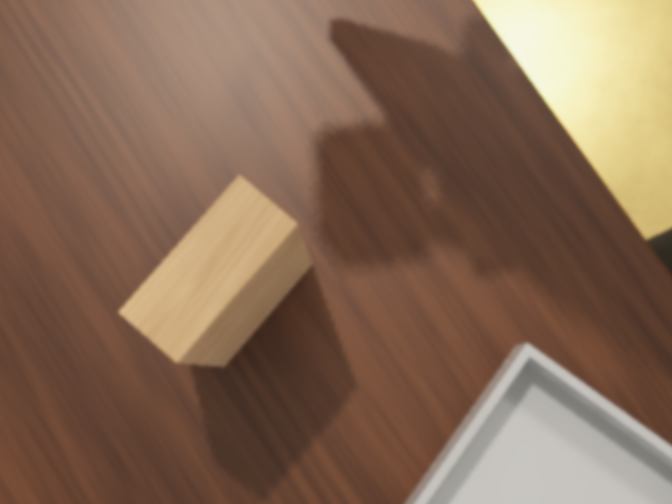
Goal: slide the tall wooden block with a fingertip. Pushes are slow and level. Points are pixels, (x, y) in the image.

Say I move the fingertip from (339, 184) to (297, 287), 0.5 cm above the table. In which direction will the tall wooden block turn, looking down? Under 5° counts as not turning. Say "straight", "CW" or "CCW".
CW
